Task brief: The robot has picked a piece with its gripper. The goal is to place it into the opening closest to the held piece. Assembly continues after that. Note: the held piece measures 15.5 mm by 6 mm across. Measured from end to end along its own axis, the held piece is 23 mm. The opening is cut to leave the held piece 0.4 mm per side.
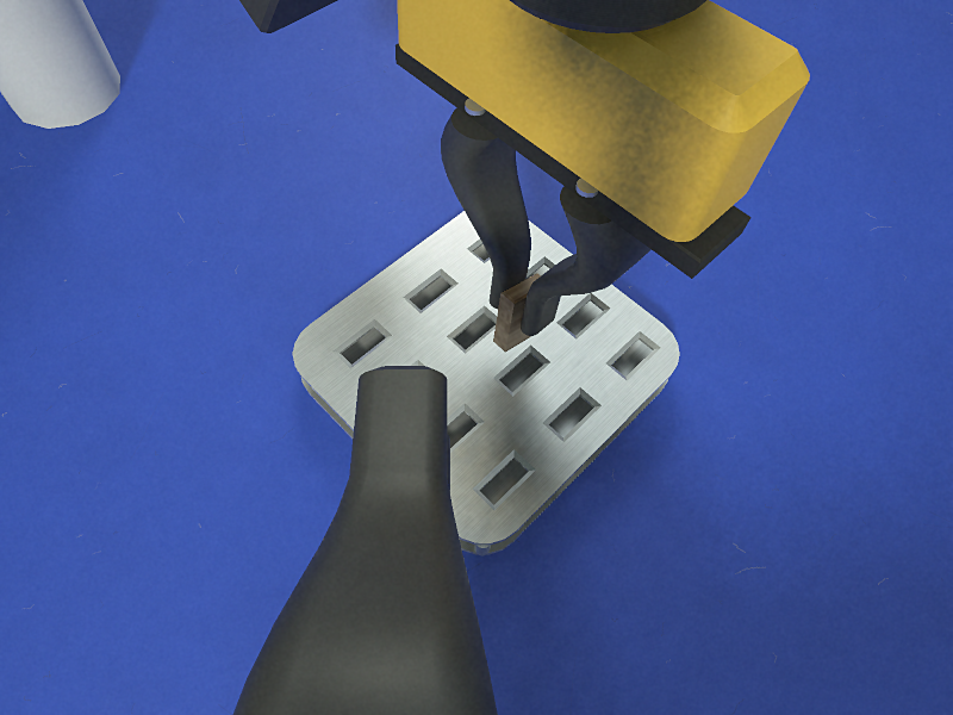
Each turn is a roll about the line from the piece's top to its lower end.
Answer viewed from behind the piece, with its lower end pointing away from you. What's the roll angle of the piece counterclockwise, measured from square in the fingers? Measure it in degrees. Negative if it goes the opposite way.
-5
